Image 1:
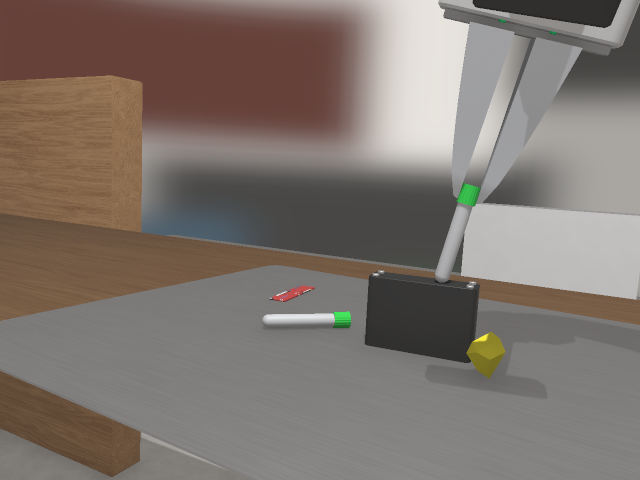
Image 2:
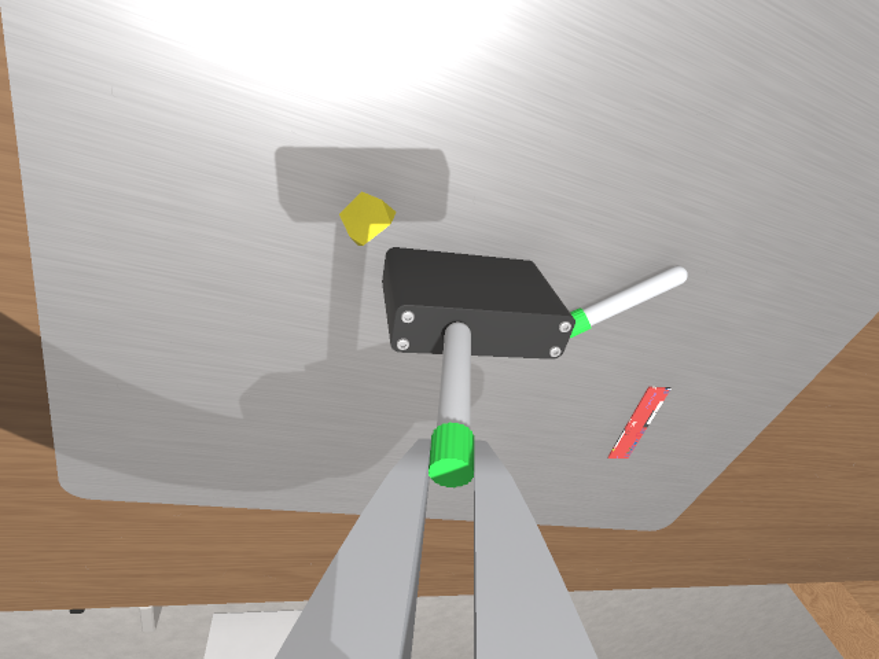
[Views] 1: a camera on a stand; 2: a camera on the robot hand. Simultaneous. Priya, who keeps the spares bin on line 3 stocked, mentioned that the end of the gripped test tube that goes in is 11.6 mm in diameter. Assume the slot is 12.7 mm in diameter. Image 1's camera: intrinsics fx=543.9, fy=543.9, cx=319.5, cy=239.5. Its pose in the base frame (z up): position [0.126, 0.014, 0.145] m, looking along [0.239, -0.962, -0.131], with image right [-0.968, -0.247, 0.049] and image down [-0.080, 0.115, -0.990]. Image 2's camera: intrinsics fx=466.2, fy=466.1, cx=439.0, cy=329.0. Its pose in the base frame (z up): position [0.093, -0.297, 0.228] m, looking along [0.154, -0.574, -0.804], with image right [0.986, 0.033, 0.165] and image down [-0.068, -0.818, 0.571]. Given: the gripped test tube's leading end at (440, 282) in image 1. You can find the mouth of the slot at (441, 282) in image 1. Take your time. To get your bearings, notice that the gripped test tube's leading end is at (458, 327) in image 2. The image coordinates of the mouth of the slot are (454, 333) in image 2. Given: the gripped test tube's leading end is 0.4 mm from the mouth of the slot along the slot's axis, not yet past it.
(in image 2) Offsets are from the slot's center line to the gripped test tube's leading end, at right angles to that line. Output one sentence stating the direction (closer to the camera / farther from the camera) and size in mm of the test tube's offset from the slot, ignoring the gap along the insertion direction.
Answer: The test tube is 2.5 mm closer to the camera.
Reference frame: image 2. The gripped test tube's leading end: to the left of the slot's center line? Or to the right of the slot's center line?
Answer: Right
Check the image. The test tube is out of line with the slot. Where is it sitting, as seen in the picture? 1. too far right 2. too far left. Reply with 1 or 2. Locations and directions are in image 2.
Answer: 1
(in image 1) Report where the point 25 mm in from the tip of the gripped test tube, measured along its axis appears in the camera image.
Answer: (449, 252)
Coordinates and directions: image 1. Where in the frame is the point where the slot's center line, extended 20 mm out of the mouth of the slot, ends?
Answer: (443, 257)
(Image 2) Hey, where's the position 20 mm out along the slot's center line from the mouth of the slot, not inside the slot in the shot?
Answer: (463, 360)
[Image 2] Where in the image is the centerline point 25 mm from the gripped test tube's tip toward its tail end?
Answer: (456, 363)
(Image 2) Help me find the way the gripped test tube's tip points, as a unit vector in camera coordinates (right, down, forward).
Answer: [0.06, -0.58, 0.81]
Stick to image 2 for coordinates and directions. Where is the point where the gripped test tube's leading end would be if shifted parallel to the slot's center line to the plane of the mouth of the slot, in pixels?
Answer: (458, 327)
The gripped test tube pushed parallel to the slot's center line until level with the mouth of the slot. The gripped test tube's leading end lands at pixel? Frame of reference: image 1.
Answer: (440, 282)
